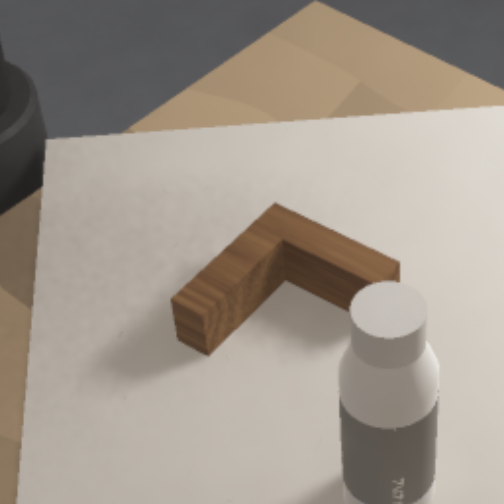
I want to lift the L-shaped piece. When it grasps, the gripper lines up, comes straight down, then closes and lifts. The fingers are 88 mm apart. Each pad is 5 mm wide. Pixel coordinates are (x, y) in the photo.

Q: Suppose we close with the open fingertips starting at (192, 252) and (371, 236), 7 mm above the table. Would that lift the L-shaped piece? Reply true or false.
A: false
